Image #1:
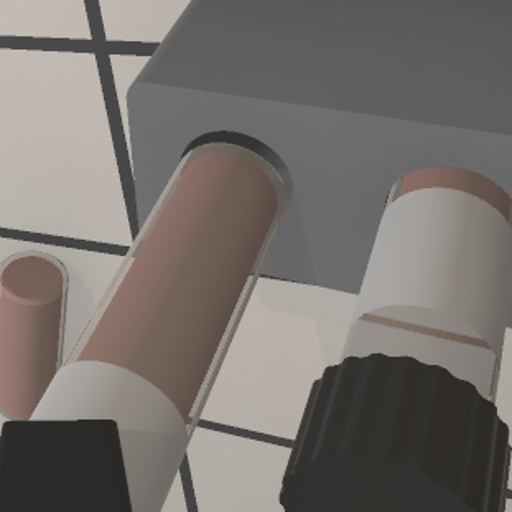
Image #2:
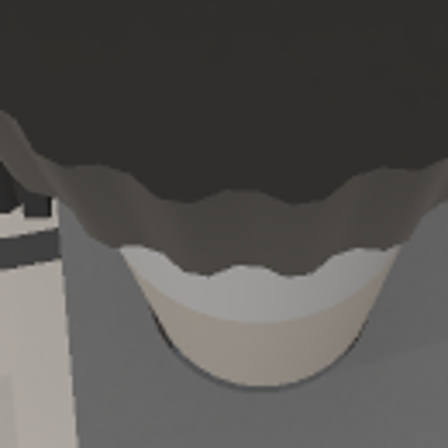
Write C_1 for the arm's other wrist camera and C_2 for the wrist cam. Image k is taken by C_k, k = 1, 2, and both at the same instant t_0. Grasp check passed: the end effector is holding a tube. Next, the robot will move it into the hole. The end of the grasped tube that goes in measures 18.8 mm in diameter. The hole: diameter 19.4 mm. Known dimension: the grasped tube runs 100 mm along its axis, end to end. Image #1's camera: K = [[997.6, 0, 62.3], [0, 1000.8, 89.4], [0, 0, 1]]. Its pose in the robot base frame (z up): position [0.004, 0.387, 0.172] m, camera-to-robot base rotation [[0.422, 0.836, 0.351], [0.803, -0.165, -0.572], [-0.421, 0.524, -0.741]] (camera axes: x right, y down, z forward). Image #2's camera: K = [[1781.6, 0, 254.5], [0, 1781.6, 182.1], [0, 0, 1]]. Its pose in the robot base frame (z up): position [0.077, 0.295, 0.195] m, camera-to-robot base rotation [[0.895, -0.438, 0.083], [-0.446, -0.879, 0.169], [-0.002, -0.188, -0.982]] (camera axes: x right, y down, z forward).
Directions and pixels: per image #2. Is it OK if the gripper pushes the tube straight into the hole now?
Yes. It's lined up and straight, so guide it straight in.
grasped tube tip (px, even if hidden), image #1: (232, 187)
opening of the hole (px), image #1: (235, 179)
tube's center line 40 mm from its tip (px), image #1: (144, 363)
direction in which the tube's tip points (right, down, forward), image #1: [0.42, -0.52, 0.74]
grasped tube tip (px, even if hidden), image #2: (262, 274)
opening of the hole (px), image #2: (260, 279)
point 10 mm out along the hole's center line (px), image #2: (261, 261)
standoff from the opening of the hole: 1.8 mm
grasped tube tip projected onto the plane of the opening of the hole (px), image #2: (262, 277)
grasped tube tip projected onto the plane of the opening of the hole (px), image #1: (235, 180)

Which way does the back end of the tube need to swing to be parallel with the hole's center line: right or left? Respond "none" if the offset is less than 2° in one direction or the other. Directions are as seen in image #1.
none
